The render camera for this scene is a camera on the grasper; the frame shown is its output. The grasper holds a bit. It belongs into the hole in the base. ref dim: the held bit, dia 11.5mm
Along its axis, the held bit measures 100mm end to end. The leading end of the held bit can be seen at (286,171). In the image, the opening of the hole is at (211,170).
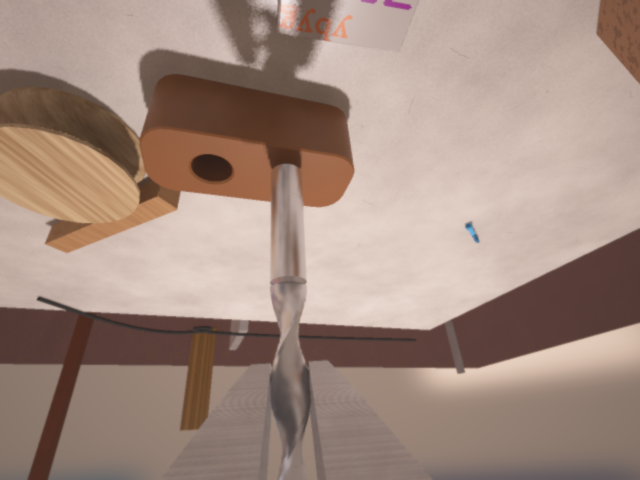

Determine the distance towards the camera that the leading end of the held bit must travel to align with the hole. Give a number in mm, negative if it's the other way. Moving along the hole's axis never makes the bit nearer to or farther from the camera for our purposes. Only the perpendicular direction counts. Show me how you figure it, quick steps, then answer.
Leading end at (286,171), hole at (211,170)
Gap along the axis ≈ 2.4 mm
Pushed straight in, it lands at (286,166)
Its miss has a component of 11.0 px towards the camera
Scale that way ≈ 1.84 px/mm
Offset = 11.0 / 1.84 = 6.0 mm
Answer: -6.0

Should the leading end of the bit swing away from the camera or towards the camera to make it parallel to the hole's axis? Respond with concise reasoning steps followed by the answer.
If it were straight, the bit would be seen about 48° from end-on
It's seen about 51° from end-on
Its tail end leans 51 - 48 = 3° away from the camera, so its leading end points towards the camera
Answer: away

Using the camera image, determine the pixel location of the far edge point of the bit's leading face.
(284,179)

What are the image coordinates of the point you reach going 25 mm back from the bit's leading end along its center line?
(287,230)

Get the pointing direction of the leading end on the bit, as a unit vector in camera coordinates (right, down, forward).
[-0.06, -0.89, 0.46]

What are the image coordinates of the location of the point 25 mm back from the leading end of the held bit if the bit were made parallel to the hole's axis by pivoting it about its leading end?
(286,228)

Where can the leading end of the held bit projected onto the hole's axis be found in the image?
(211,175)
